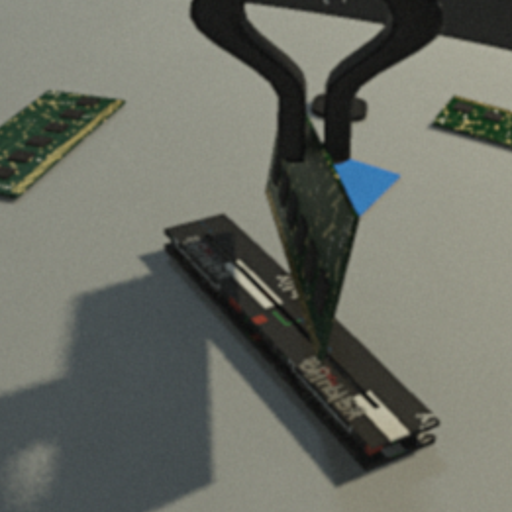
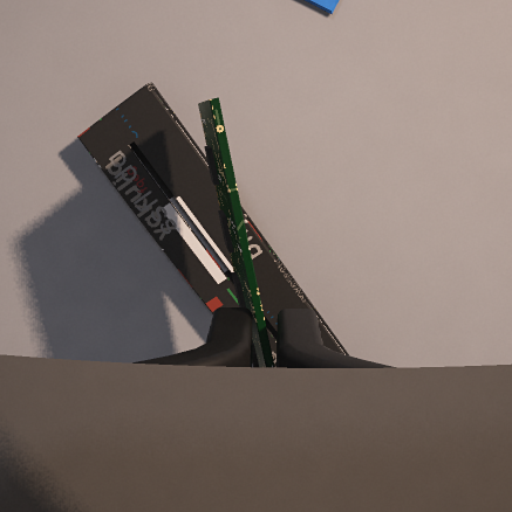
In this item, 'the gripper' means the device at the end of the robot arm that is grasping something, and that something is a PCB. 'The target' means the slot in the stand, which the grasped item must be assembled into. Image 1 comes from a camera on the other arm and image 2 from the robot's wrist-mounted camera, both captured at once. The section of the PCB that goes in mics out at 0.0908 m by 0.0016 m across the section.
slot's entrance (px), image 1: (282,310)
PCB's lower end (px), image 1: (290,264)
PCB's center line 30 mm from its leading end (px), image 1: (310,166)
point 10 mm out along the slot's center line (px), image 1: (284,281)
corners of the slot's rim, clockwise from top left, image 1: (205,237), (211,236), (376,402), (370,404)
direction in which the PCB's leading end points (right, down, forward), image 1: [-0.13, 0.74, 0.66]
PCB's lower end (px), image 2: (241,292)
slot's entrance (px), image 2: (237,285)
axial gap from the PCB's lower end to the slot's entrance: 13.5 mm
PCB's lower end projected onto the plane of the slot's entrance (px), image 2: (241,273)
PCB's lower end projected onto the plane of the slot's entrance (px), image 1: (286,303)
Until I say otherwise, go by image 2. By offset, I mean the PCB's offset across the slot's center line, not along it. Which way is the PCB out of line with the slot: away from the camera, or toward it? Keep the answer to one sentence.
It is out of line toward the camera.
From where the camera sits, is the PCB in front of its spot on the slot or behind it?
in front
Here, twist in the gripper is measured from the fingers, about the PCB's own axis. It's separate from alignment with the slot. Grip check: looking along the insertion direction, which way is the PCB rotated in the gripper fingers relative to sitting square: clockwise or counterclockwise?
Counterclockwise
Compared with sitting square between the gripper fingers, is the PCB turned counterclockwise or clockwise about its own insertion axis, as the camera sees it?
Counterclockwise
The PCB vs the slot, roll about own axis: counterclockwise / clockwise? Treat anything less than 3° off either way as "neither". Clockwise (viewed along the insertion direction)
clockwise
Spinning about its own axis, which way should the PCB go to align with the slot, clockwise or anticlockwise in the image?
It should go anticlockwise.
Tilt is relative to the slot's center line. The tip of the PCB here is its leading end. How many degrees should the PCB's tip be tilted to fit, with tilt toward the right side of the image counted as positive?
6.4°
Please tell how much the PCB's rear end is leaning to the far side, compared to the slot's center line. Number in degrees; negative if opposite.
-4.6
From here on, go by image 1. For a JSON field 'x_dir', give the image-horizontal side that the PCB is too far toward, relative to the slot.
right
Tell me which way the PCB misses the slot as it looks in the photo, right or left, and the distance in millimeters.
Right, 1.0 millimeters
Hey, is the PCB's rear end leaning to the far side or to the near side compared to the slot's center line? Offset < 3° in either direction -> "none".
far side
